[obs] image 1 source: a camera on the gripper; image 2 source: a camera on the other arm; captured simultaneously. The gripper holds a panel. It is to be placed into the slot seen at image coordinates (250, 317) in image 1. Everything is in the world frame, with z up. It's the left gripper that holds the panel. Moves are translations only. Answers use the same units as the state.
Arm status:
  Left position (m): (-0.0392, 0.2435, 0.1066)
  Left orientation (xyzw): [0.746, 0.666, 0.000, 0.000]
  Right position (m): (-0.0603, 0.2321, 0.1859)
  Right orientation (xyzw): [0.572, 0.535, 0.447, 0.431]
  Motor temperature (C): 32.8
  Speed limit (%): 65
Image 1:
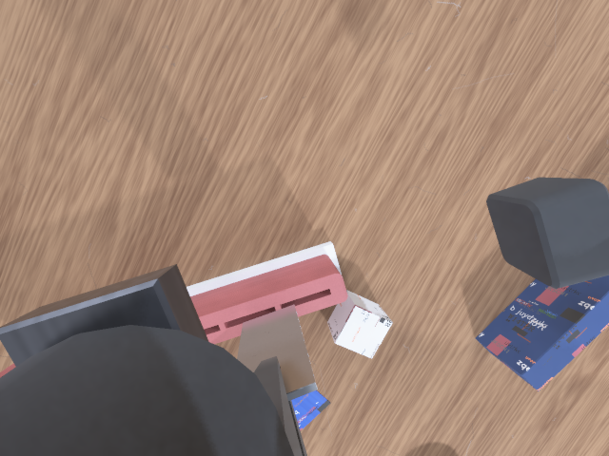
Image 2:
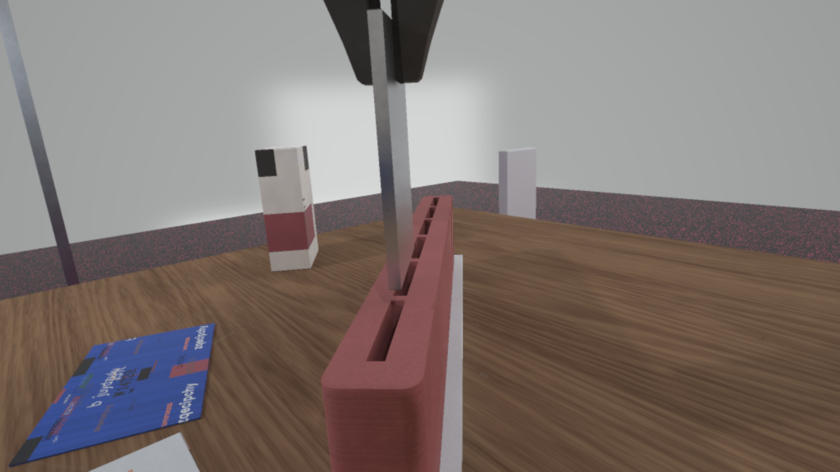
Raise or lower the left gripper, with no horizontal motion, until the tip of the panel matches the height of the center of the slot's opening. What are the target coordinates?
(-0.0392, 0.2435, 0.0994)
